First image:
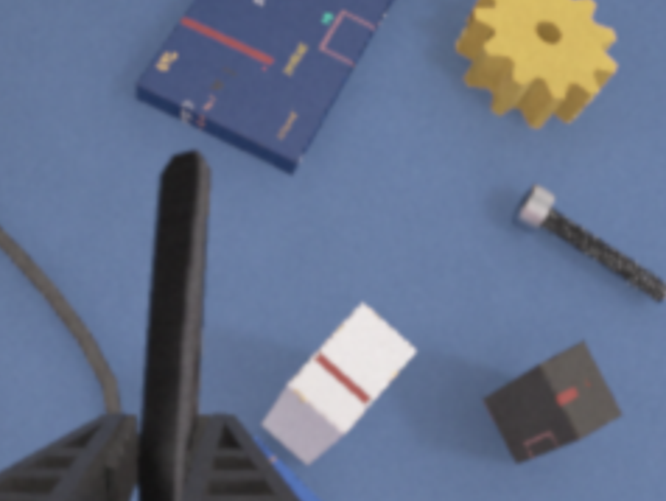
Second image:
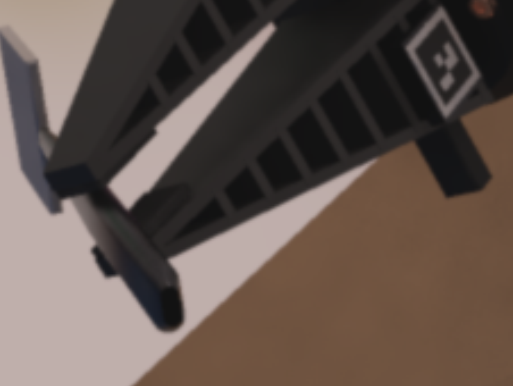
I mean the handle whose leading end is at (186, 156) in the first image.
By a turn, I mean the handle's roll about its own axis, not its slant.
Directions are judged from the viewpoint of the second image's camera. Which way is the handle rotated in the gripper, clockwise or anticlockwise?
Clockwise
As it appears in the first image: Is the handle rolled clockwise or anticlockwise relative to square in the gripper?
Anticlockwise
